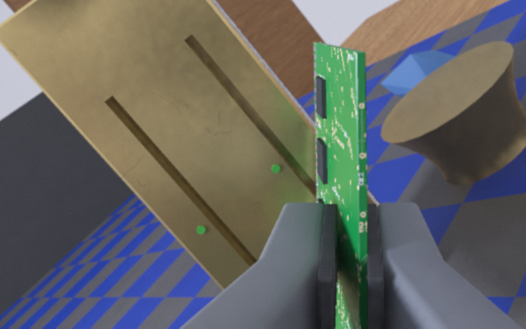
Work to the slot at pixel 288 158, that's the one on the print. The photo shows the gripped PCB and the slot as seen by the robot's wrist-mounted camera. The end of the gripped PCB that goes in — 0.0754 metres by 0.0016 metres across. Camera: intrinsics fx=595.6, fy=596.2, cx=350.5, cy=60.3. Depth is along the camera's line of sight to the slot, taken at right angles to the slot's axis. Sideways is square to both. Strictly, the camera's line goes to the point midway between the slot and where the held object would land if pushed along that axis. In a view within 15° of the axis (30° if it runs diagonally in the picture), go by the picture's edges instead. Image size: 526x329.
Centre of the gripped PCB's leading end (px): (319, 196)
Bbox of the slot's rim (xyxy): [186, 37, 381, 268]
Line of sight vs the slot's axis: 14°
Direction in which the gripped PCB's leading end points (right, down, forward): [-0.18, -0.06, 0.98]
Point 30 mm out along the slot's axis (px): (302, 193)
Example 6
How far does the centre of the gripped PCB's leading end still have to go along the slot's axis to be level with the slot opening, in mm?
Hard to tell from nearly end-on: roughly 1 to 17 mm. A look from the side would help.
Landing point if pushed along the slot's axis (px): (318, 192)
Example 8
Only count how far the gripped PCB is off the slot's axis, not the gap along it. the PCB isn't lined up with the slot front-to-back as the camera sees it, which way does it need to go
forward, toward the camera
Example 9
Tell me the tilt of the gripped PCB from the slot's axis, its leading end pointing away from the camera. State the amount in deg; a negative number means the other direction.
1
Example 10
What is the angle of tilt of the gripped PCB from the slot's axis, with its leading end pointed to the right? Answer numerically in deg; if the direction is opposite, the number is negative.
0
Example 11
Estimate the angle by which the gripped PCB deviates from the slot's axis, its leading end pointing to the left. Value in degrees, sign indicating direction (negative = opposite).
0
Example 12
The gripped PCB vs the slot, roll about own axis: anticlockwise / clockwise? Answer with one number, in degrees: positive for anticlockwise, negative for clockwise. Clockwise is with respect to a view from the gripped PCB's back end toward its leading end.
-37
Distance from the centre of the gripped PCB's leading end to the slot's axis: 11.7 mm
